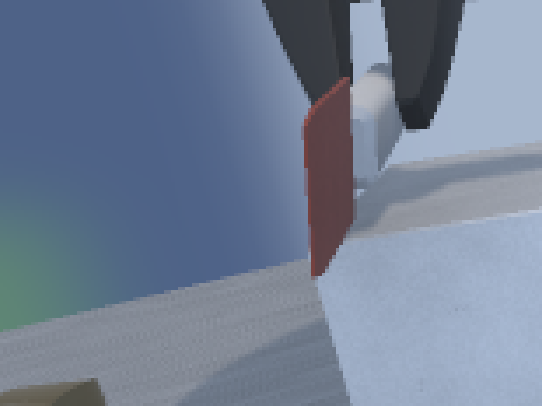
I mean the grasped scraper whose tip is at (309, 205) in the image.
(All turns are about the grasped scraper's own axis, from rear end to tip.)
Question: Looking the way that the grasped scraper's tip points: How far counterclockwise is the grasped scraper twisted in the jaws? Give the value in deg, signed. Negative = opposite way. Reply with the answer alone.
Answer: 14

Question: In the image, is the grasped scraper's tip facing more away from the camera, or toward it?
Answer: Toward

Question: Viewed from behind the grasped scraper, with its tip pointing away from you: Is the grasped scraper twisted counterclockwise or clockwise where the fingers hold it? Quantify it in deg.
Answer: 14° counterclockwise
